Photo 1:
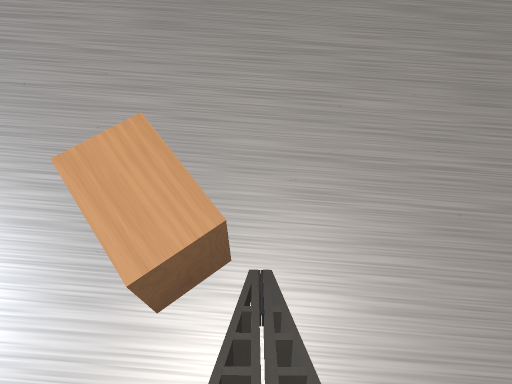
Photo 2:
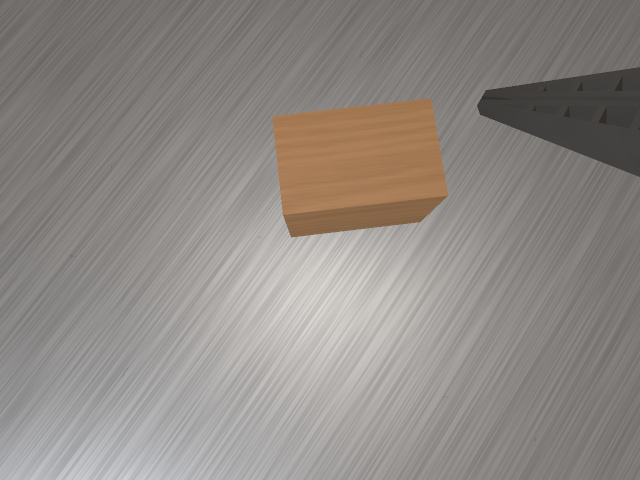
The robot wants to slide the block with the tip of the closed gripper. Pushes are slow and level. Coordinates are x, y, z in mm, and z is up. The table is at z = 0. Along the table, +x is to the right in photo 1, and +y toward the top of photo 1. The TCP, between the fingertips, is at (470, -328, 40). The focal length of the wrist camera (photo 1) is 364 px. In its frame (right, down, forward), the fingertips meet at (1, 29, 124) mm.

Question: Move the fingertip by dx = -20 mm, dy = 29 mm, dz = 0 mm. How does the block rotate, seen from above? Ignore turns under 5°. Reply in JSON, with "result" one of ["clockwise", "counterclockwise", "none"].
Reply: {"result": "counterclockwise"}

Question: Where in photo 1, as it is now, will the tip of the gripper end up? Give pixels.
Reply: (207, 199)

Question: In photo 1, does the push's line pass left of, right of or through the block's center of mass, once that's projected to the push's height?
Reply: Right of it

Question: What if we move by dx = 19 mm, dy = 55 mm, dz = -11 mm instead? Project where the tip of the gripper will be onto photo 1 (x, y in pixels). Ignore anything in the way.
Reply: (302, 161)
